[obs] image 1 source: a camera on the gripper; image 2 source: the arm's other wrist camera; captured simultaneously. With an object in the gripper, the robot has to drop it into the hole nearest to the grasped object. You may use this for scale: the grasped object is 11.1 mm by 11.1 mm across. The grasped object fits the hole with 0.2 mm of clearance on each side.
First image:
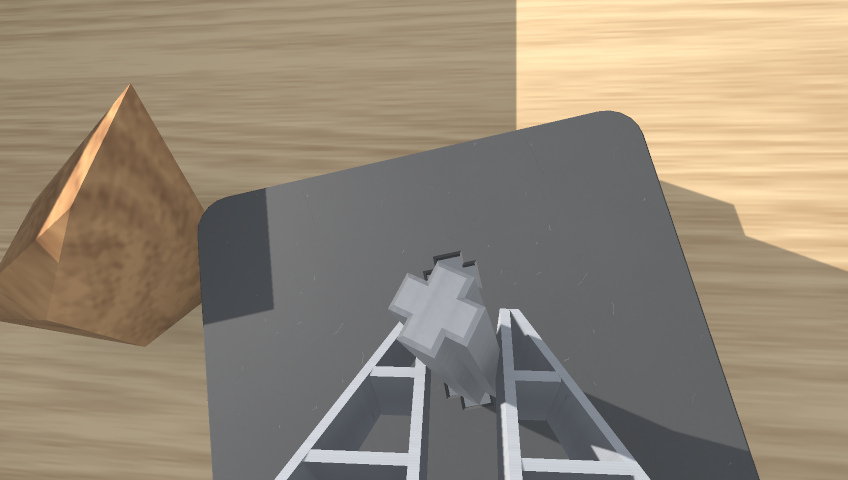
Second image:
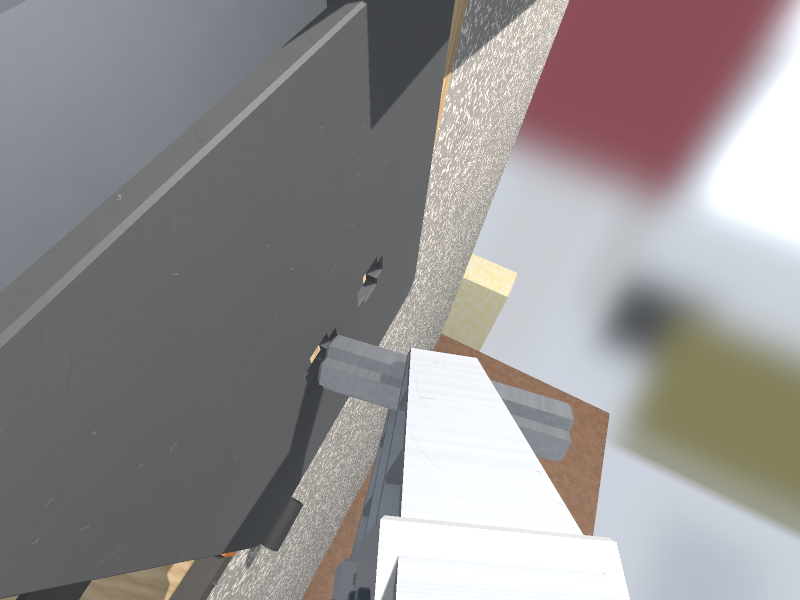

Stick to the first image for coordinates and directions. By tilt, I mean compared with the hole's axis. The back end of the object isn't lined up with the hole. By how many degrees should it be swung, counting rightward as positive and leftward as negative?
+4.0°
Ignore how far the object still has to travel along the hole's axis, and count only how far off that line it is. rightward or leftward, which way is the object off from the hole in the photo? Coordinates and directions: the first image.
rightward
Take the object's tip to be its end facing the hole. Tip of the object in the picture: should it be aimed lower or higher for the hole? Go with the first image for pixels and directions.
higher
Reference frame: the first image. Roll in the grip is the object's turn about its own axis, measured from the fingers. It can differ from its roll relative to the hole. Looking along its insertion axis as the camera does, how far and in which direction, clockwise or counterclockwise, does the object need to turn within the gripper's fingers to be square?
It needs to turn 25.8° counterclockwise in the fingers.
